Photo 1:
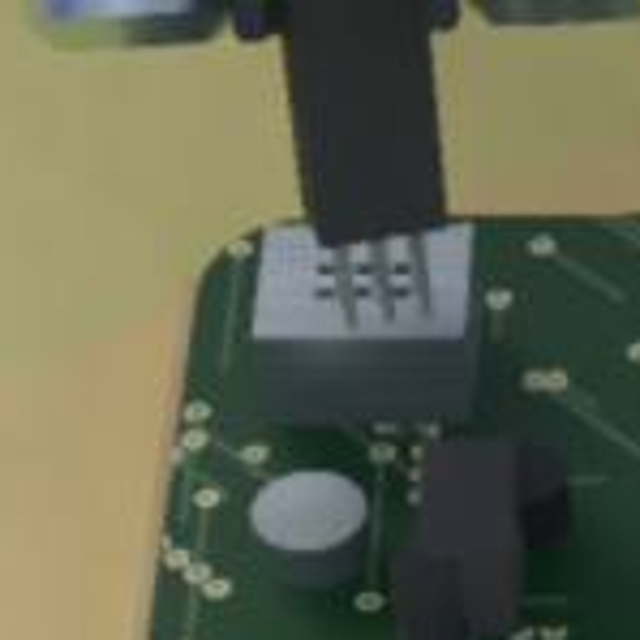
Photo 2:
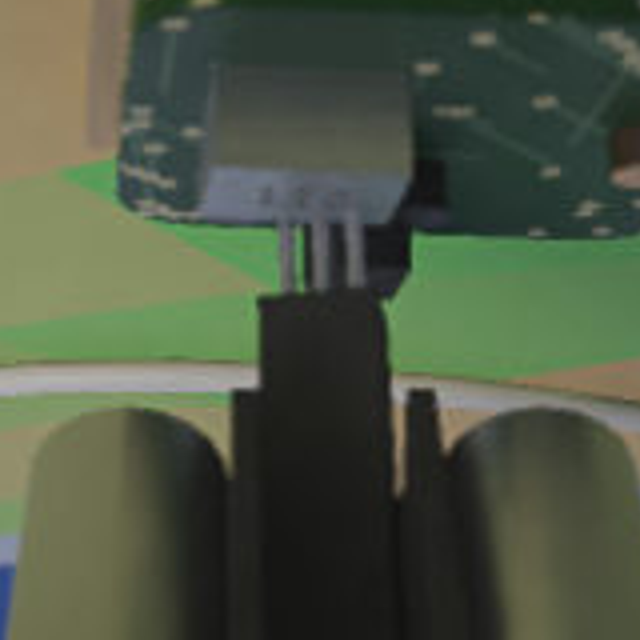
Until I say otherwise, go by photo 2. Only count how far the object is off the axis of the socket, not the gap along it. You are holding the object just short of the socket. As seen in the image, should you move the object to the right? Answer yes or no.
No
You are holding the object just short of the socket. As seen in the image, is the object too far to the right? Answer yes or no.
Yes
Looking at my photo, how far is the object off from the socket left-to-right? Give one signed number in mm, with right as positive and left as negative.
+1.3 mm
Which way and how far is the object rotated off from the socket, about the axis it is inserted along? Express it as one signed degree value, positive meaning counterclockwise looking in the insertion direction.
+17°
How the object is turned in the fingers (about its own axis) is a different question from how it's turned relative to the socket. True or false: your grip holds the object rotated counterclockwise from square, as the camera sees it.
True
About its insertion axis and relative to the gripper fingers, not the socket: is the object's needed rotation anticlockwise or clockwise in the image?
clockwise
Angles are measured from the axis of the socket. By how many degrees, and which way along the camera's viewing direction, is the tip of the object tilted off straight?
9° away from the camera
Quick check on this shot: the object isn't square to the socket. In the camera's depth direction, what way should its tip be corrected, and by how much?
Toward the camera, 9°
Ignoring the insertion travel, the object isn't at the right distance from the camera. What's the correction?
Bring it closer to the camera.
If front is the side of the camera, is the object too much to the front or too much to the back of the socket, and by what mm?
Too much to the back, 3.9 mm.
